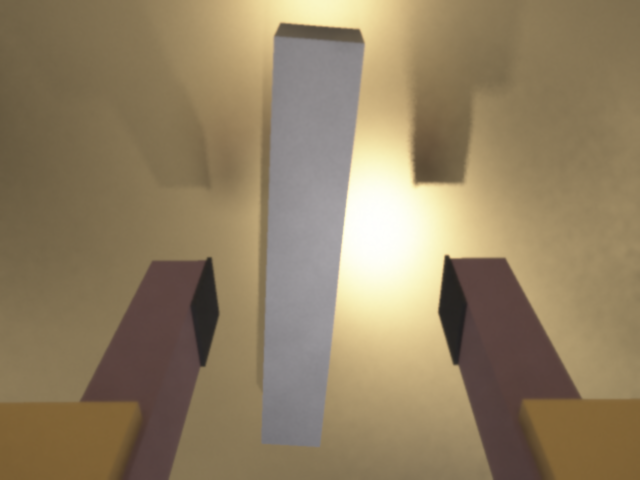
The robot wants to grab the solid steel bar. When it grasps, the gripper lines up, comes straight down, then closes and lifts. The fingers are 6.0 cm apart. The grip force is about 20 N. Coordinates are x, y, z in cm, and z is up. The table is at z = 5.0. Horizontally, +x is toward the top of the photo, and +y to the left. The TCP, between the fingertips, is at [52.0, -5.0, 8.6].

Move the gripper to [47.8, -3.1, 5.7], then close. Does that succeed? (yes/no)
yes
